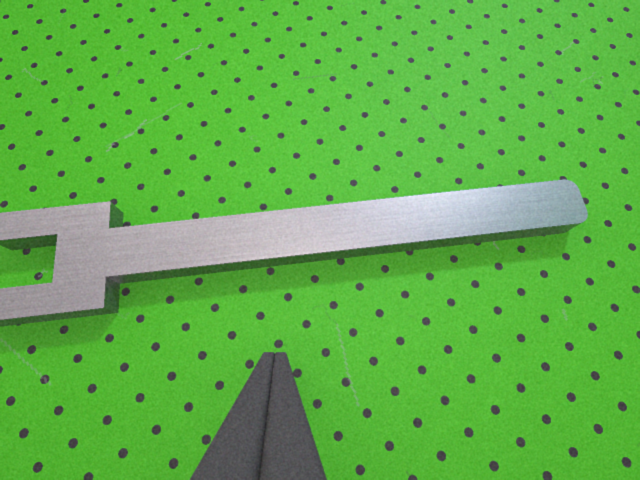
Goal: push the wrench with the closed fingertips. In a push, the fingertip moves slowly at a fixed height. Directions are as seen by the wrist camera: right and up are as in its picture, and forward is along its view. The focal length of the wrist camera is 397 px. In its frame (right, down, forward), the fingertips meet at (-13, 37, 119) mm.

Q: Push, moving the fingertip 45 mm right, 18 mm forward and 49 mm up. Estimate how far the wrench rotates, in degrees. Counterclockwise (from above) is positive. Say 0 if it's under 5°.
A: 10
